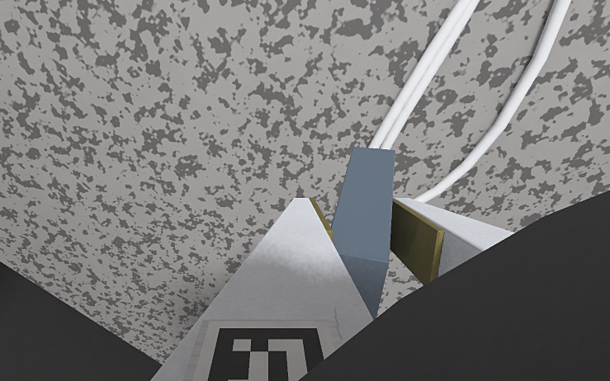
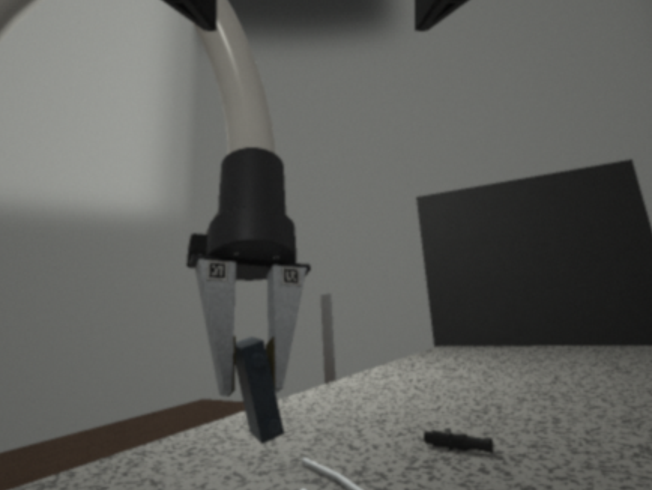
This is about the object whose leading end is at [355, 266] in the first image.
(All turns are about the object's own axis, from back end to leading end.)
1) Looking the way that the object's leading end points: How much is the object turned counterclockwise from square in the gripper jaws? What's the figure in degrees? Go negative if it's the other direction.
-18.8
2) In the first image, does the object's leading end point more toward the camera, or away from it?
away
